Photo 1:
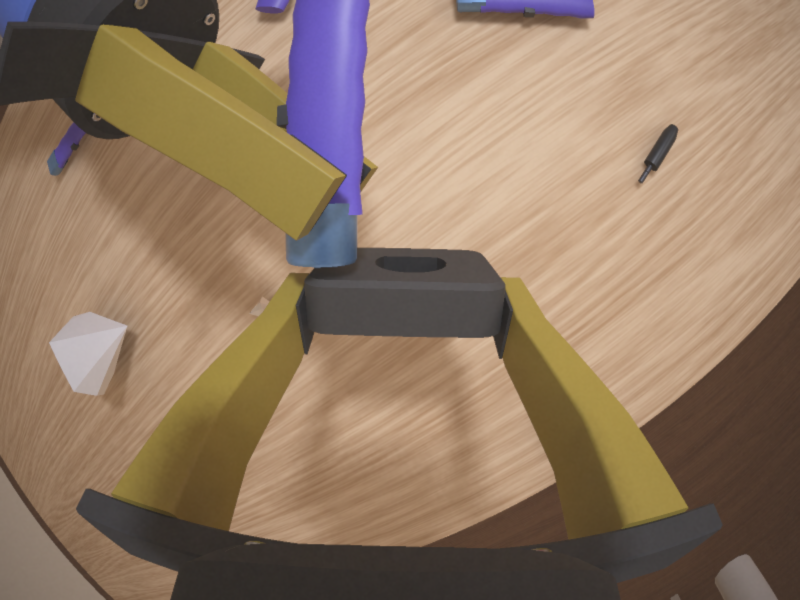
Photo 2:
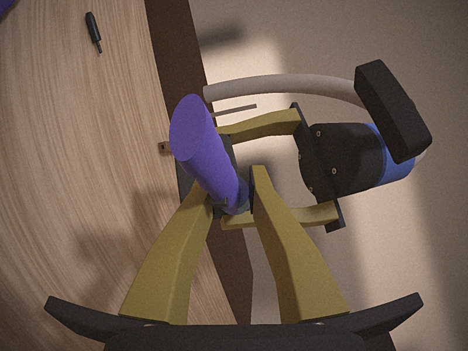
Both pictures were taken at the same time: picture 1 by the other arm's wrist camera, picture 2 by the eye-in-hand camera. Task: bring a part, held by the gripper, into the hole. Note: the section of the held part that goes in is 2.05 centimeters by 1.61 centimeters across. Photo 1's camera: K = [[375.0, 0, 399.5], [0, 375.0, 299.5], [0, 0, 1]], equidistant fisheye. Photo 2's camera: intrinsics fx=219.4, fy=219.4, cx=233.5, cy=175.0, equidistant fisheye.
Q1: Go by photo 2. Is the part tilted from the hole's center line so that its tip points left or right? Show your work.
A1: Tip at (235, 199)
50 mm back along its center line: (216, 170)
If it were straight, that would be at (229, 167)
The difference has a component of 12.7 px left
At about 2.42 px/mm, that's 12.7 / 2.42 = 5.2 mm
Its rear end leans asin(5.2 / 50) = 6° that way, so its tip points right
Answer: Right
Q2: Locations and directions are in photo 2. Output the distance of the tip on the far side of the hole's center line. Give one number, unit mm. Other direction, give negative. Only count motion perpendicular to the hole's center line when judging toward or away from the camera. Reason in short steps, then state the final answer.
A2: Photo 2: tip at (235, 199), hole at (206, 170)
Photo 1: tip at (321, 261), hole at (410, 262)
Let g be the gap along the axis, d the offset away from photo 2's camera, and s the offset to the right in photo 2
s ≈ 11.5 mm
In photo 2 it looks -24.0 mm out along the axis: 0.42 g + 0.9 d - 0.08 s = -24.0
In photo 1 it looks -0.2 mm out along the axis: 0.97 g + 0.04 d - 0.26 s = -0.2
Solving: g = 4.0 mm, d = -27.5 mm
Answer: -27.5
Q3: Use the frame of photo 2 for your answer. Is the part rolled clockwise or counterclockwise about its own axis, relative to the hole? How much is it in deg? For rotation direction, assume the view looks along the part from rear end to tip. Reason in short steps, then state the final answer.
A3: Across its tip, its midline runs from (223, 200) to (247, 198)
Matched to the hole, that would run from (223, 202) to (247, 196)
So it's rolled about 12° clockwise
Answer: 12° clockwise
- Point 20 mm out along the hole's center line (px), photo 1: (412, 200)
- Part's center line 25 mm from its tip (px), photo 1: (321, 173)
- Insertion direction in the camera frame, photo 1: [-0.02, 0.93, 0.36]
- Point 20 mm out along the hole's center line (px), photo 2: (200, 157)
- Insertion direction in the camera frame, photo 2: [0.06, 0.36, 0.93]
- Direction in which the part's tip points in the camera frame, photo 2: [0.16, 0.34, 0.92]
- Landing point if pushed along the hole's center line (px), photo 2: (235, 201)
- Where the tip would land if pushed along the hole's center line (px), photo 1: (322, 274)
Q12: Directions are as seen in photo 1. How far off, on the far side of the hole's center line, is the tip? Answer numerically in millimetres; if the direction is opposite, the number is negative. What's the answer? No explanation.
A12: -12.2
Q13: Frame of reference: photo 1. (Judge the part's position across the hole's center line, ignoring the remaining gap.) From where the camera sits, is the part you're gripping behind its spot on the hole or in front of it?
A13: In front
